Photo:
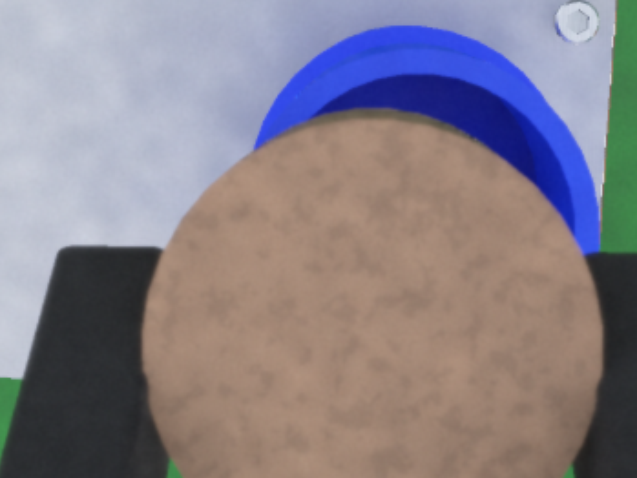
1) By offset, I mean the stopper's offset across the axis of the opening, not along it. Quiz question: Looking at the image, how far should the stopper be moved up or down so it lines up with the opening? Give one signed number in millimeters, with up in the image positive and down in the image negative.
+0.7 mm
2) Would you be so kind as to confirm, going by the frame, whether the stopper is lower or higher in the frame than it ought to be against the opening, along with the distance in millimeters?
Lower, 0.7 mm
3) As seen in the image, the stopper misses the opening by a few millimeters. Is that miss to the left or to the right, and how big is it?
To the left, 4.4 mm
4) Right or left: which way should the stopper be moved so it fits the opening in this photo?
right
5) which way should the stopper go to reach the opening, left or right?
right
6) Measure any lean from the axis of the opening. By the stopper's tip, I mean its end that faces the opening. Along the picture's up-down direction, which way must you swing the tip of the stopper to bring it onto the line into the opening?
Downward
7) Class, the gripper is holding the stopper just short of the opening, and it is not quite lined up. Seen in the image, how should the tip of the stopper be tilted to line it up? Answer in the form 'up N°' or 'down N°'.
down 2°
